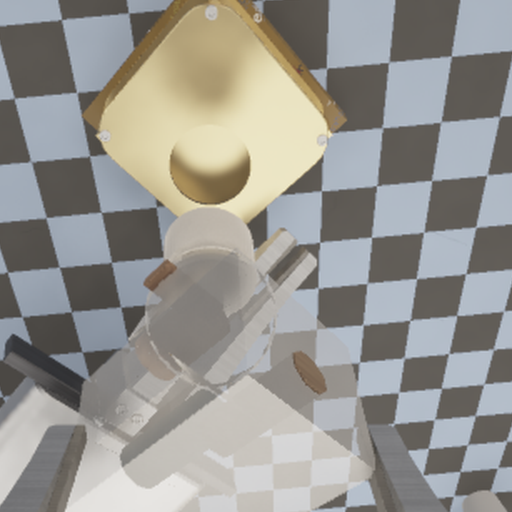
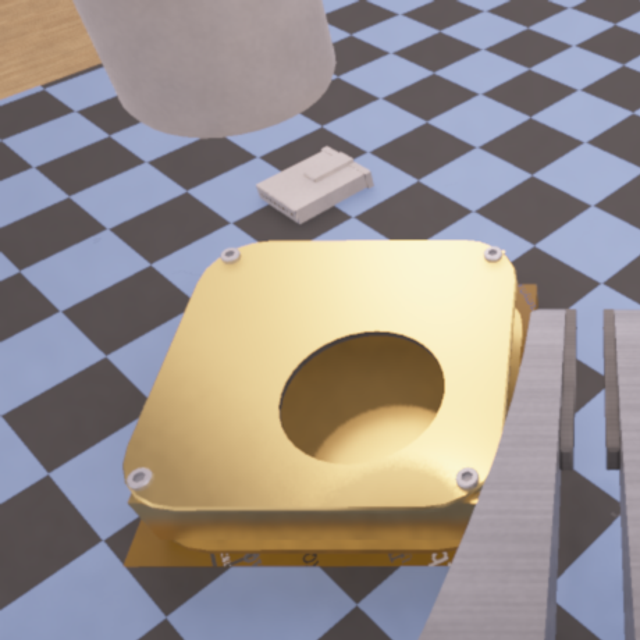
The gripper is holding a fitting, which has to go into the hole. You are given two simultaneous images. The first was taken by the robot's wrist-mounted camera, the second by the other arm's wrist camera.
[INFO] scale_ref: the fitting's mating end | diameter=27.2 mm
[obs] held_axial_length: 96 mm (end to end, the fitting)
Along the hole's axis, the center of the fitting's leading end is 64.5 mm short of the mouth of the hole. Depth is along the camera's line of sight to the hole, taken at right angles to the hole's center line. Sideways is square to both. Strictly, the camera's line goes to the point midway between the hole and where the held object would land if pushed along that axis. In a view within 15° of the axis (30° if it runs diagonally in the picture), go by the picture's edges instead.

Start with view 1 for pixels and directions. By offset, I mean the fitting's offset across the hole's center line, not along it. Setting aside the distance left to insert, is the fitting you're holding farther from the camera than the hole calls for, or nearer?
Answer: Nearer

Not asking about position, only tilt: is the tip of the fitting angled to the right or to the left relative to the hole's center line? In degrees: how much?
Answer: Left, 2°

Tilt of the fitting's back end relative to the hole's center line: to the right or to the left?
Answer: Right

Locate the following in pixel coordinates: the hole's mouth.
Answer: (210, 167)

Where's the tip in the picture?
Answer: (208, 246)

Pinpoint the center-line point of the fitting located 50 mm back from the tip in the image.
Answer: (212, 351)

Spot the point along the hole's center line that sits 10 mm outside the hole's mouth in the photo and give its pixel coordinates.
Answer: (209, 179)

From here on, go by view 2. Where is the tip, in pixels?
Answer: (232, 80)

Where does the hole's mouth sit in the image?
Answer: (362, 393)

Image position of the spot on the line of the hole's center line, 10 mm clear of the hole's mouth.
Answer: (350, 360)

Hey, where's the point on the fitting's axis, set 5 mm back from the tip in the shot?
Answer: (220, 45)

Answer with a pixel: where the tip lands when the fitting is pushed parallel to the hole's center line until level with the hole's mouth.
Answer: (347, 376)

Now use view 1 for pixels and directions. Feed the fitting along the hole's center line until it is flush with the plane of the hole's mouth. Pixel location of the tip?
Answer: (210, 152)
